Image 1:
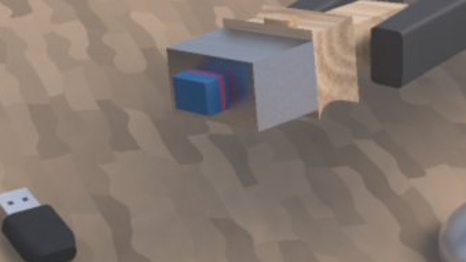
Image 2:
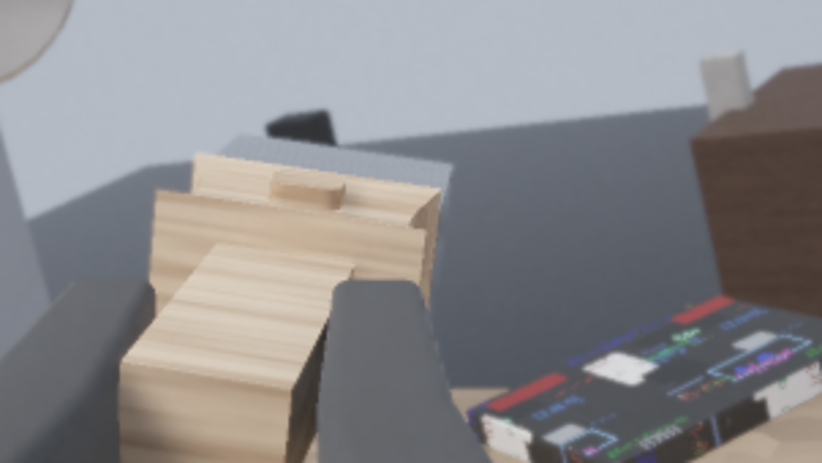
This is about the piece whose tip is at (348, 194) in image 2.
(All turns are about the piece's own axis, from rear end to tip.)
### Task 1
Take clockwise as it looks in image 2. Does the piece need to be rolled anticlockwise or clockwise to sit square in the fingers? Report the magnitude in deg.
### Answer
Anticlockwise, 6°
